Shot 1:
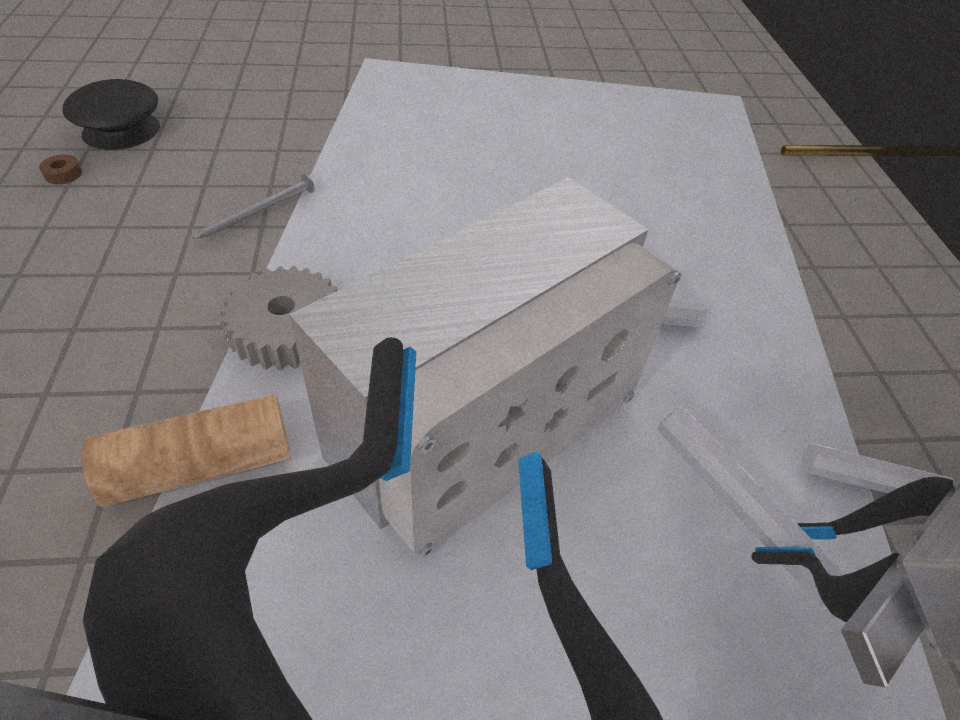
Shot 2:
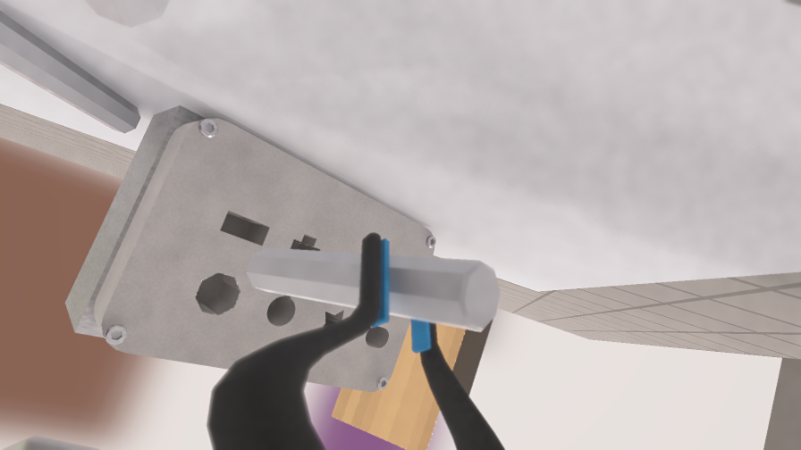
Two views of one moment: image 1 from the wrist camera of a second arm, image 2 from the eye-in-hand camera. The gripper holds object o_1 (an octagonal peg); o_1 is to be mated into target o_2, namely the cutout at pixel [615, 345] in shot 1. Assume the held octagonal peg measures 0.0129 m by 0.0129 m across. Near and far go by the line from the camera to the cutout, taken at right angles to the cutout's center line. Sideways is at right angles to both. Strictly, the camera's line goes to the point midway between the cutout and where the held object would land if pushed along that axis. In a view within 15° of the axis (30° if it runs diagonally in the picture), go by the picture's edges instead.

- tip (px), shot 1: (669, 417)
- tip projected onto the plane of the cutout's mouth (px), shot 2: (231, 254)
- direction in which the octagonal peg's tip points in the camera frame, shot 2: [-0.72, 0.00, 0.69]
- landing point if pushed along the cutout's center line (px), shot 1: (609, 368)
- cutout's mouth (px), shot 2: (218, 294)
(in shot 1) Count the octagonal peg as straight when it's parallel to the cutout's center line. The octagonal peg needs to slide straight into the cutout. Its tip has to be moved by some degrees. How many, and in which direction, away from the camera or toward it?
4 degrees, away from the camera.
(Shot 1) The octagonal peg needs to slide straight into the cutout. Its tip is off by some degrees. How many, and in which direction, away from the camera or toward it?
4 degrees, toward the camera.
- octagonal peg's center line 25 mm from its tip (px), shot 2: (312, 275)
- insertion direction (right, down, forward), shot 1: [-0.65, -0.60, 0.47]
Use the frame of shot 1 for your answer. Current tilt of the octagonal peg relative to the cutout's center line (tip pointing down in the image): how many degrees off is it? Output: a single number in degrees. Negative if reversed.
-8
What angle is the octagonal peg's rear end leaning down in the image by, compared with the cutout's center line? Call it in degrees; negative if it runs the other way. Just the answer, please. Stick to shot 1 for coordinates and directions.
8
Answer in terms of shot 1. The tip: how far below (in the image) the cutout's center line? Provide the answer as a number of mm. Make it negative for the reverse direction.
8.5
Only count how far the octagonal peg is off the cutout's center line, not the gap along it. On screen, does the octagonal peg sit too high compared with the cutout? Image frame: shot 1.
No
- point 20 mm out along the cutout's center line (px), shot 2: (238, 307)
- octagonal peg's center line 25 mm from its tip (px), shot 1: (717, 467)
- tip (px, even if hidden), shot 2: (265, 269)
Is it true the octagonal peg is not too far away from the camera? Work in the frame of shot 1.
No
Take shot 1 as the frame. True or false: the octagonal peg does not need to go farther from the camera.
True
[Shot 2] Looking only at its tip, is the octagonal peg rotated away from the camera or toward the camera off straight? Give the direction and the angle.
Toward the camera, 2°
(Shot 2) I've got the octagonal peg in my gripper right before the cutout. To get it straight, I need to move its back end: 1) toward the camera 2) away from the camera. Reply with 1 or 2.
1
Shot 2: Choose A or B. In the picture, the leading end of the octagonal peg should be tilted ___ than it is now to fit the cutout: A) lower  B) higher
B
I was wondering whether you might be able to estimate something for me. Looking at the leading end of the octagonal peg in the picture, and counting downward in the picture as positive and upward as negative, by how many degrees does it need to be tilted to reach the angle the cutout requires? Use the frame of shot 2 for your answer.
-8°
